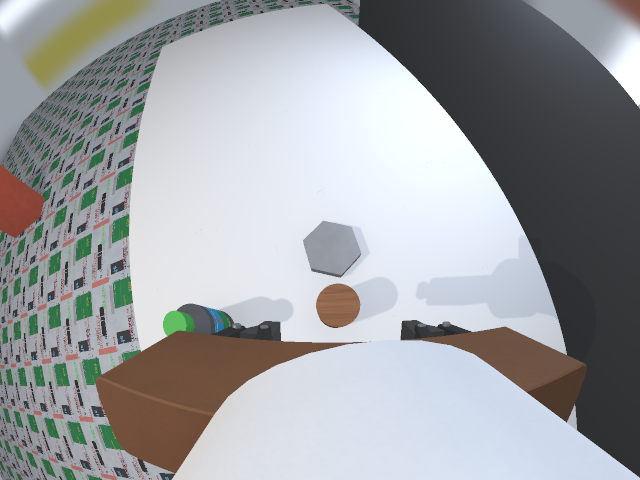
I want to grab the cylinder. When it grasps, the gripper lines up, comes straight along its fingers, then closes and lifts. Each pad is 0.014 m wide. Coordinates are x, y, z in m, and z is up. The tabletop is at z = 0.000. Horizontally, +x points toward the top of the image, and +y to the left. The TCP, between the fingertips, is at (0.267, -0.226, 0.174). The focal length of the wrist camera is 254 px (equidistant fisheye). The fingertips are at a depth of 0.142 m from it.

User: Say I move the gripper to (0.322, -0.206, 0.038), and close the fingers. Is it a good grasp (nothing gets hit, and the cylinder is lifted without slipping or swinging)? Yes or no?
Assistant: No

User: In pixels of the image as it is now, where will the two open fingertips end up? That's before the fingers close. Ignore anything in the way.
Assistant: (285, 283) and (347, 284)

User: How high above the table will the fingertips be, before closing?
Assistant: 0.038 m

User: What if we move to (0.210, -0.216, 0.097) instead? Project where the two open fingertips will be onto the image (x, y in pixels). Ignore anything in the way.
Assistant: (283, 393) and (365, 393)

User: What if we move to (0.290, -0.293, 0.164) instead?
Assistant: (387, 295) and (478, 290)
